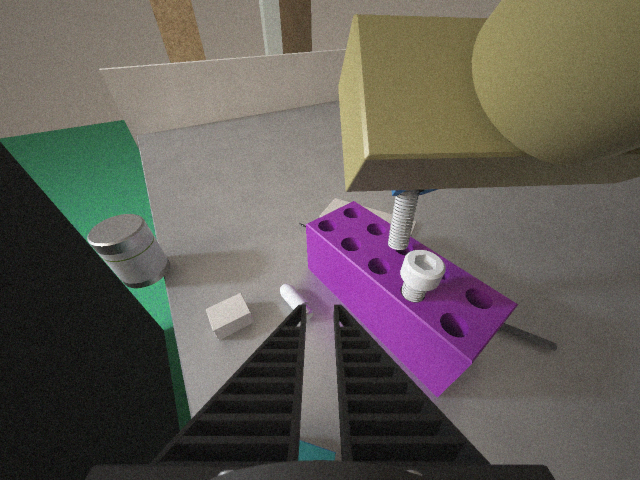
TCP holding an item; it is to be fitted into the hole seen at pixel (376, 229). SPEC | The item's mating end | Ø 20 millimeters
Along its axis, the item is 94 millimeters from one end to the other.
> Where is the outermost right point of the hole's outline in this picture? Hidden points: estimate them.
(385, 231)
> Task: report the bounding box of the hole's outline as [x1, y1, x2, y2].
[366, 223, 385, 235]
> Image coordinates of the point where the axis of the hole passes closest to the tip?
(377, 221)
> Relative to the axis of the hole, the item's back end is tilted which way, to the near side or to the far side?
Far side
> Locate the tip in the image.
(397, 244)
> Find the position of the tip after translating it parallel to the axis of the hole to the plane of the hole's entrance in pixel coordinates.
(395, 252)
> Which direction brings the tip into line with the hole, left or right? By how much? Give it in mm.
26 mm left
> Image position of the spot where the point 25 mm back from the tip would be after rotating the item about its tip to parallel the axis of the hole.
(403, 225)
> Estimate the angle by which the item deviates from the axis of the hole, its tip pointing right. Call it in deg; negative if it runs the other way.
+3.9
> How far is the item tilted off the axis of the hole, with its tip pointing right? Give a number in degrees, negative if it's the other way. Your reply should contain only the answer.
+3.9
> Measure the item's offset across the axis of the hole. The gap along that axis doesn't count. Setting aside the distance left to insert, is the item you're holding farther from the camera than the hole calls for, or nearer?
Nearer
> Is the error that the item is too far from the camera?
No
